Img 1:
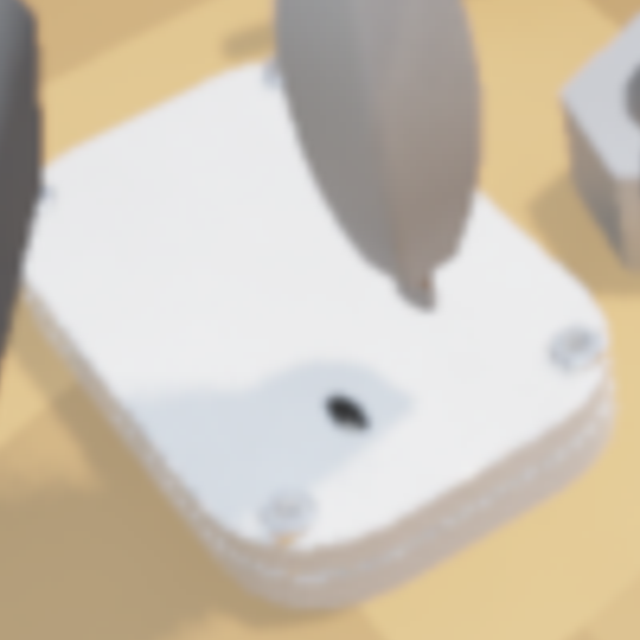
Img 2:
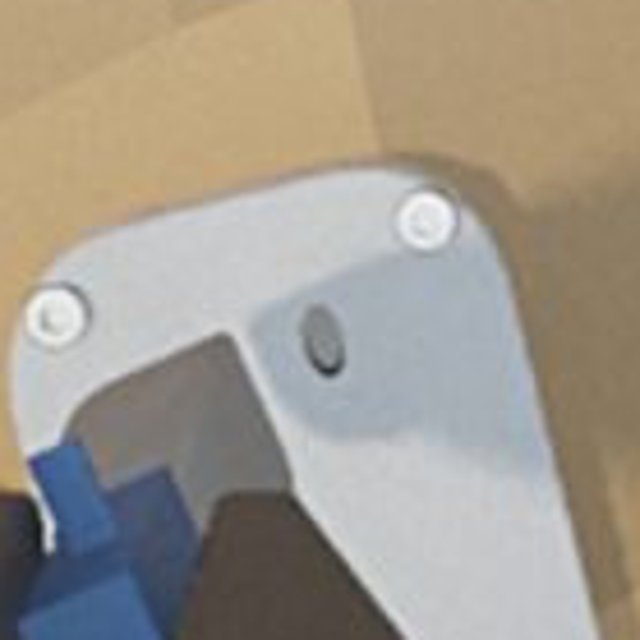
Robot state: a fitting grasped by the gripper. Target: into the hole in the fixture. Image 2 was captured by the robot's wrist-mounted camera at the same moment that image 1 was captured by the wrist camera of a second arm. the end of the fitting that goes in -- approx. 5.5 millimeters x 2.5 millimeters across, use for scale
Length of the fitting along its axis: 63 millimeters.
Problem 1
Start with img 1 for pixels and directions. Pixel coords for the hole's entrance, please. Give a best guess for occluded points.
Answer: (347, 414)
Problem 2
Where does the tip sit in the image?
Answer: (416, 298)
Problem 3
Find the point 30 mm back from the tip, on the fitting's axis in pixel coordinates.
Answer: (371, 29)
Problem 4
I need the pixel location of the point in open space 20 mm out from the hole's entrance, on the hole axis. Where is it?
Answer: (307, 259)
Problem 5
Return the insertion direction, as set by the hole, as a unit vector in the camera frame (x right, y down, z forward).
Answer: [0.16, 0.77, 0.61]
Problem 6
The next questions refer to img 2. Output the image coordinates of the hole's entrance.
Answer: (323, 341)
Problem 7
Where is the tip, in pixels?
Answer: (210, 380)
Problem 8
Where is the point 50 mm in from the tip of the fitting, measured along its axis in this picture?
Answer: (137, 590)
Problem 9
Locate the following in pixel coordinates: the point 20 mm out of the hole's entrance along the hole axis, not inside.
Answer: (323, 394)
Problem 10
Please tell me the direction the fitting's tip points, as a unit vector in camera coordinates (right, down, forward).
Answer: [0.00, 0.00, 1.00]
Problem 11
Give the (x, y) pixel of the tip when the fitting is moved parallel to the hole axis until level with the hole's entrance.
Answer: (216, 353)
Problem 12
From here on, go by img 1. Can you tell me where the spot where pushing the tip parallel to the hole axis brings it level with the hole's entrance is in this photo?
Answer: (433, 376)
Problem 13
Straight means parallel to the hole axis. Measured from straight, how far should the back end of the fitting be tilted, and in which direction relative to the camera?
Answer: 2°, toward the camera
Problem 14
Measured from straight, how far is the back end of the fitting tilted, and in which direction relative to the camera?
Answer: 2°, away from the camera
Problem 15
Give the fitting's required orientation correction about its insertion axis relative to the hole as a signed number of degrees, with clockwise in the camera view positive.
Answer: 10°
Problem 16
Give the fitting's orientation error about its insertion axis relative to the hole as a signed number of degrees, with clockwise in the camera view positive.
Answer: -10°
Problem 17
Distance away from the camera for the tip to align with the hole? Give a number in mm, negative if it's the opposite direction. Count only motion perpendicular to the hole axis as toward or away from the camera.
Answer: -2.2
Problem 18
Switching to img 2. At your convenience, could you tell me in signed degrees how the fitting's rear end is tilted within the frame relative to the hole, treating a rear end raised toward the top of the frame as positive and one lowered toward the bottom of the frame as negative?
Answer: -2°
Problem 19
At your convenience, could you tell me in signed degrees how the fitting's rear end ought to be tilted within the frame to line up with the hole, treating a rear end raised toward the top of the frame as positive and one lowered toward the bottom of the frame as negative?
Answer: +2°
